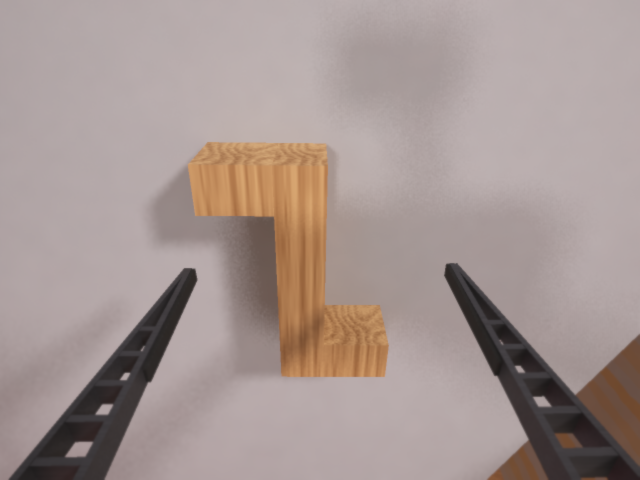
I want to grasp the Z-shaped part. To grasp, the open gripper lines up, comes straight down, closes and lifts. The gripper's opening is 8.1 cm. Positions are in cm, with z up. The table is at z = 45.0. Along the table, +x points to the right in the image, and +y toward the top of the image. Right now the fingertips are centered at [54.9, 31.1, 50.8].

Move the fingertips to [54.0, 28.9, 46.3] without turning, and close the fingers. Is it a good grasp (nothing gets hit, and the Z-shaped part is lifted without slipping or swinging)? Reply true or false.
true

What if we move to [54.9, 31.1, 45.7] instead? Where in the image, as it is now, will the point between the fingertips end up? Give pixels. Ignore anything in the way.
[319, 207]
